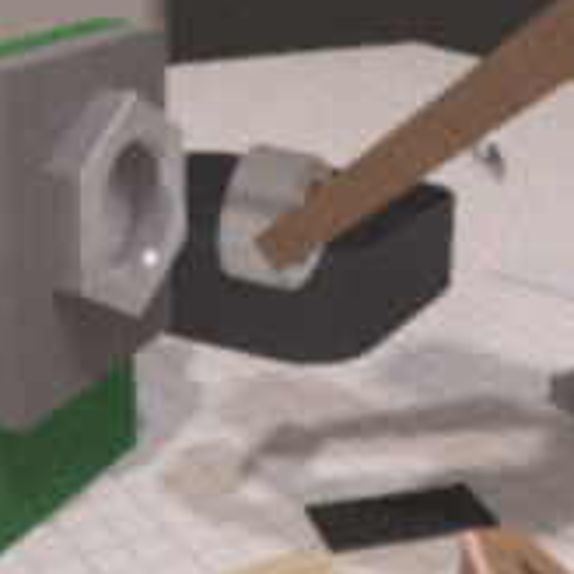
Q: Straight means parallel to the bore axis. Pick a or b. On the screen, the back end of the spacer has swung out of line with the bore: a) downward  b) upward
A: a
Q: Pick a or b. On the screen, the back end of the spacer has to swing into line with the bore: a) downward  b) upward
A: b
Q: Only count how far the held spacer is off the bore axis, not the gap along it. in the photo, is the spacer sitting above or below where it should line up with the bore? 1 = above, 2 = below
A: 1
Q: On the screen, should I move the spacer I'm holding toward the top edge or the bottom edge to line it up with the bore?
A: bottom
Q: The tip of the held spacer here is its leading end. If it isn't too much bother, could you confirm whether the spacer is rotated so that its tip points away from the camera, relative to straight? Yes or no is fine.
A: No
